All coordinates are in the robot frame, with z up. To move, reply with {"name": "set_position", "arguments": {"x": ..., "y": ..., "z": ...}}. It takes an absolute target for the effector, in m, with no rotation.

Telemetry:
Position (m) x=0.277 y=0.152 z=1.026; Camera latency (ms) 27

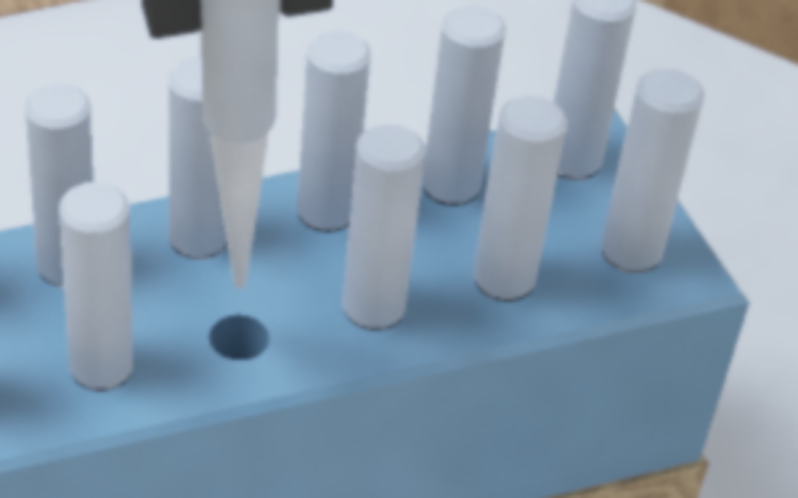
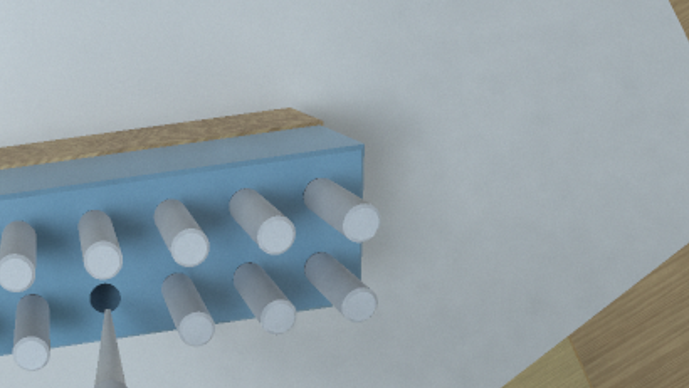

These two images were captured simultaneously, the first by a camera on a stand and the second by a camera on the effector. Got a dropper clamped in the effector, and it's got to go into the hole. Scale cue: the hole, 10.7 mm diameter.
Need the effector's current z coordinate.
1.026 m

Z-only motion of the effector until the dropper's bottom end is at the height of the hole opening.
{"name": "set_position", "arguments": {"x": 0.277, "y": 0.152, "z": 1.013}}
